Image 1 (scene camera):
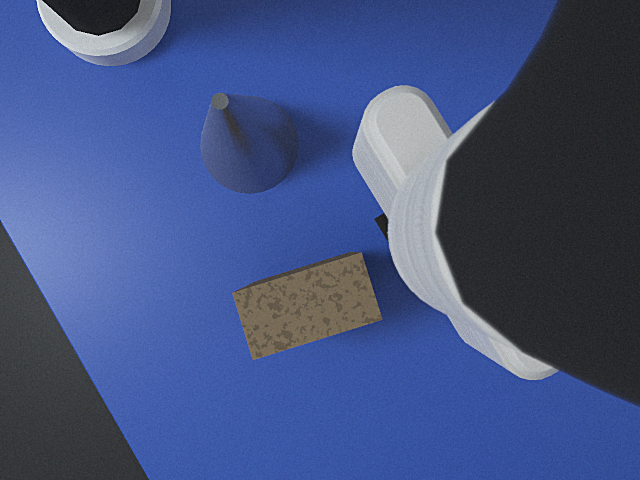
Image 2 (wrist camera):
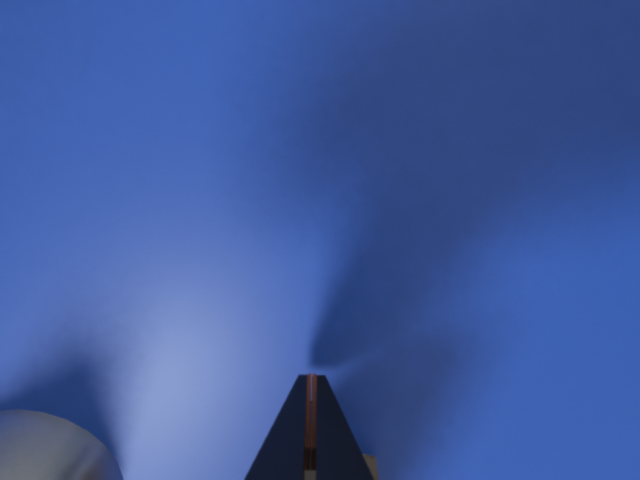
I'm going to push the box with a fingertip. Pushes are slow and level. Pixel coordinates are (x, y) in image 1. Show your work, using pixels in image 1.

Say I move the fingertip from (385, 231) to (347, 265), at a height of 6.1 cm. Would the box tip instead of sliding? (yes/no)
Center of mass: (309, 297)
The push is 6.1 cm up, and the edge of the base is 3.8 cm past the center of mass.
Tipping takes table friction over about 0.6, and most tables have less.
Answer: no
